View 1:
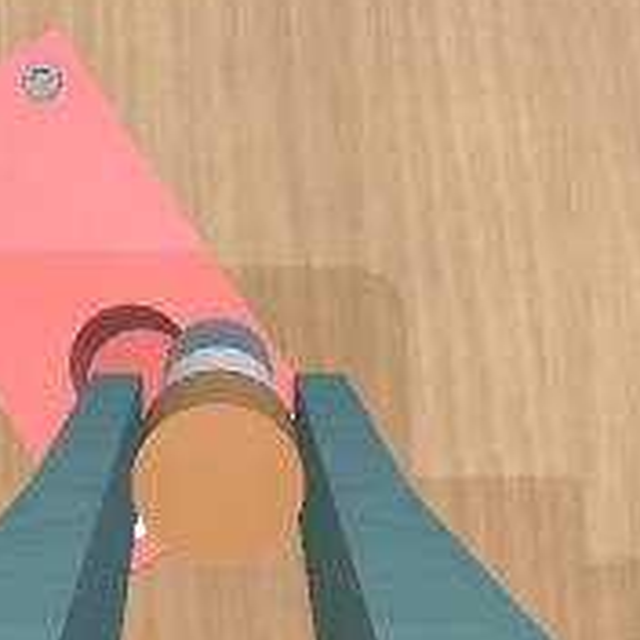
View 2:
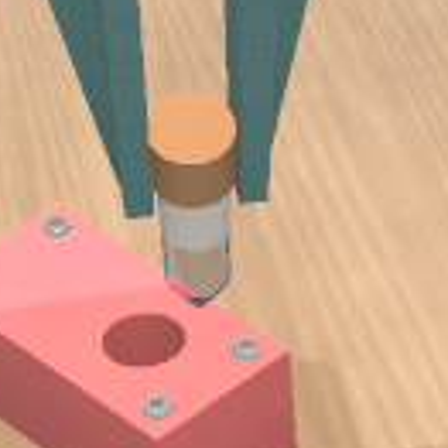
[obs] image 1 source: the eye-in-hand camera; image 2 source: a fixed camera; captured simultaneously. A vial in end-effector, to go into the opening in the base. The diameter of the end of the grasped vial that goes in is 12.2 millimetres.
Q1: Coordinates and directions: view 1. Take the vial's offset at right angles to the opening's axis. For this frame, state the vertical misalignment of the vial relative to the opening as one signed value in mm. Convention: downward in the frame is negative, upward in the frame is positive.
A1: +1.2 mm
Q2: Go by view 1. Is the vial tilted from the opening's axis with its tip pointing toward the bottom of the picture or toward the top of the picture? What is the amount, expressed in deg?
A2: 19° up
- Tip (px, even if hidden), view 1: (218, 349)
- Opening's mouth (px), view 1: (130, 364)
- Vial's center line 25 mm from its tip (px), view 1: (218, 400)
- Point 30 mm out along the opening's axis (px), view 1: (111, 334)
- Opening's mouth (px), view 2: (143, 339)
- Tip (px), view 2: (199, 300)
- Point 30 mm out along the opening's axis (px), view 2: (125, 212)
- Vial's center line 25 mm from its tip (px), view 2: (195, 227)
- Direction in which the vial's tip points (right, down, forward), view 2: [-0.15, 0.48, 0.87]
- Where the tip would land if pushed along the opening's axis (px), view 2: (202, 326)
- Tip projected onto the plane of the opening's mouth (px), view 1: (218, 355)
